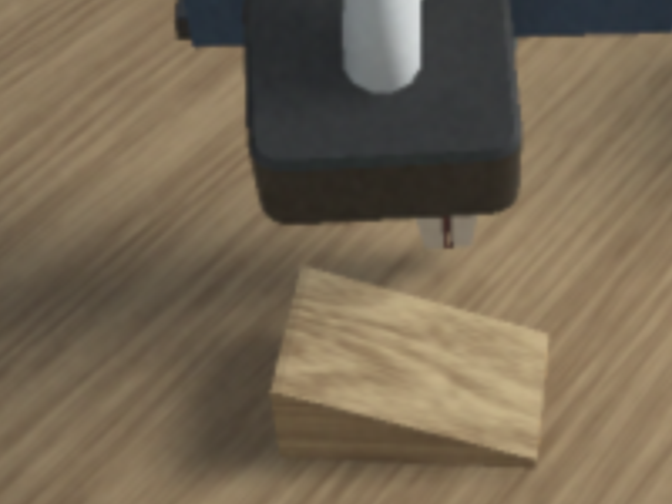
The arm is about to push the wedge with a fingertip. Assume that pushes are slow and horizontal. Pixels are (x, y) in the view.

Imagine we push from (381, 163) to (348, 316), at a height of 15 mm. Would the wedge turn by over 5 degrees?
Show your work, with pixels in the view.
In the view, it goes mostly down.
The center of mass is at (386, 374). Projected to the push's height, it's at (384, 350).
The push's line passes left of the center of mass.
Pushing down, left of the center of mass, turns it counterclockwise.
Answer: Yes
